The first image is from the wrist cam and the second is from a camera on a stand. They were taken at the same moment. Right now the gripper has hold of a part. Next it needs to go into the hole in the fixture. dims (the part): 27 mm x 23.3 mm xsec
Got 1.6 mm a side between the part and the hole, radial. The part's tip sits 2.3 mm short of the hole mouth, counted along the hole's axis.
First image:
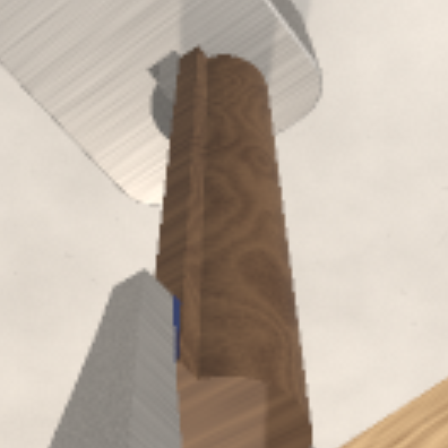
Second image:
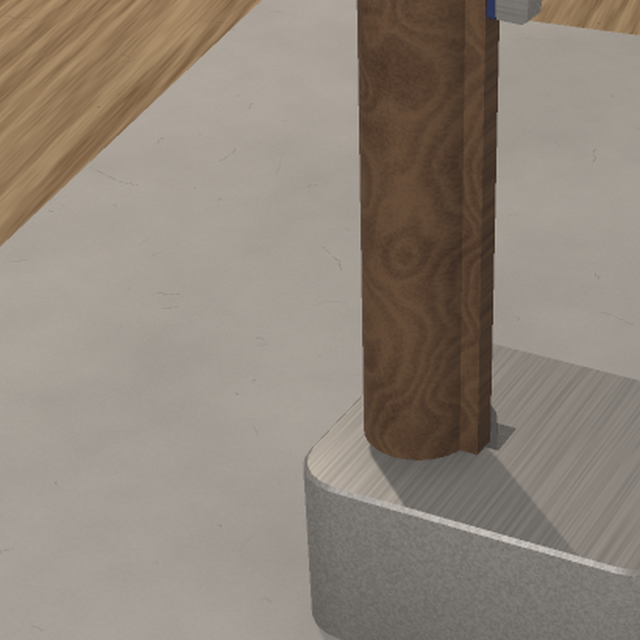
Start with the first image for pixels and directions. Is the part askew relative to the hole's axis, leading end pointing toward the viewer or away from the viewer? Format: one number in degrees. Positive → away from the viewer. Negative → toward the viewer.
0
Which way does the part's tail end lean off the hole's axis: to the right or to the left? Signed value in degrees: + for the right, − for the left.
-1
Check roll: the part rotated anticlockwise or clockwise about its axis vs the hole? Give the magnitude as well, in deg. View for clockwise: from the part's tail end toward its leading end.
Clockwise, 1 deg
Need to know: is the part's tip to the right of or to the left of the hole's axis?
Right
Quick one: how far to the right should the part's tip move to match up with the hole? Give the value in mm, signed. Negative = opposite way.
-6.3
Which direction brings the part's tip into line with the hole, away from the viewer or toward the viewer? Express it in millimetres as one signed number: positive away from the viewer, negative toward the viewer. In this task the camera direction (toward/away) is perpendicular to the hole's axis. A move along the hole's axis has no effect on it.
4.0
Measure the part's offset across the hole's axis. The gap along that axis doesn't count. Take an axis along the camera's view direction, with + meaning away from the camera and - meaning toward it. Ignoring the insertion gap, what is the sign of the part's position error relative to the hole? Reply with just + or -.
-
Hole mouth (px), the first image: (200, 106)
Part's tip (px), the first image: (223, 95)
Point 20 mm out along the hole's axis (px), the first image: (200, 143)
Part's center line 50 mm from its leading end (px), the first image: (225, 202)
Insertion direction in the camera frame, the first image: [0.01, -0.45, 0.89]
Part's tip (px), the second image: (419, 429)
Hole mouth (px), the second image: (436, 420)
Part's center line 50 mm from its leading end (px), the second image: (419, 220)
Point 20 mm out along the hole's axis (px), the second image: (434, 341)
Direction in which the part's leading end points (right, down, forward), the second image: [-0.04, 0.85, 0.52]
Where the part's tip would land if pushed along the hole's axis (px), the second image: (419, 437)
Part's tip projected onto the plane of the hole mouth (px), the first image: (223, 92)
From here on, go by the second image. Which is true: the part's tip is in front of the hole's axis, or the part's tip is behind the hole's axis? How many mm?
In front, 6.5 mm
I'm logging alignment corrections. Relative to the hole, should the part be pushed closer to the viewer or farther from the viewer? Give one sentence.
It should be pushed farther from the viewer.
